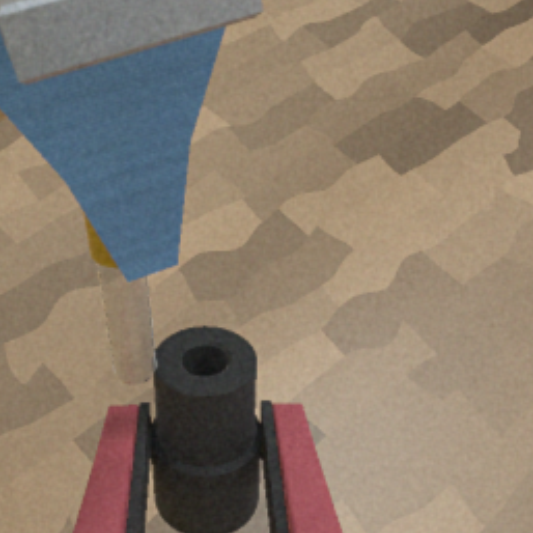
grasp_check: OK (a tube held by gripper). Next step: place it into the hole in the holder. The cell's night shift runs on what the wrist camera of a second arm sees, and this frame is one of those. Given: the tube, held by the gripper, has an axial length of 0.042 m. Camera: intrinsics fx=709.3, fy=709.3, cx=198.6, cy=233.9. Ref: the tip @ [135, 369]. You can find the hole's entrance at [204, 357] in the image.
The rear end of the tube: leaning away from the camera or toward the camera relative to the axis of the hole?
toward
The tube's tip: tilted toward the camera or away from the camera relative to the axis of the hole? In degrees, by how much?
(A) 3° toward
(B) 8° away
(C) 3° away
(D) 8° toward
B
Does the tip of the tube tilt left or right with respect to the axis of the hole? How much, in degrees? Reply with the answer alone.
right, 1°
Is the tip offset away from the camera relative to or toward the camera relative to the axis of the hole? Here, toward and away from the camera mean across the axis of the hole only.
toward
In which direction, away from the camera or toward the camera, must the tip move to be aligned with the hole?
away
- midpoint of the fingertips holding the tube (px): [137, 243]
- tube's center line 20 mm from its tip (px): [125, 293]
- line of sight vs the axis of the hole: 49°
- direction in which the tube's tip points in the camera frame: [0.03, 0.78, 0.63]
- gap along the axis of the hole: 1 mm
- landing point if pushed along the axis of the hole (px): [135, 374]
